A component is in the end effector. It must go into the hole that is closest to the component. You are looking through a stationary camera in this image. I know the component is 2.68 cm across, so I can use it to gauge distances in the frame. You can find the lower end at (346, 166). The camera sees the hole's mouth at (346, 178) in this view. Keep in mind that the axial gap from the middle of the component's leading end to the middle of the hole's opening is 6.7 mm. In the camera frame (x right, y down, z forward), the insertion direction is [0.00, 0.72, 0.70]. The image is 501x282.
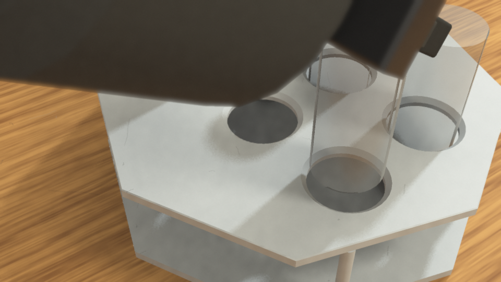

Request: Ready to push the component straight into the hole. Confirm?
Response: Yes. It's lined up and straight, so slide it straight in.
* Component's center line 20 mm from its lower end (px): (353, 126)
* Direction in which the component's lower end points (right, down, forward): [0.00, 0.72, 0.70]
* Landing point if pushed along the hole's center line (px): (344, 179)
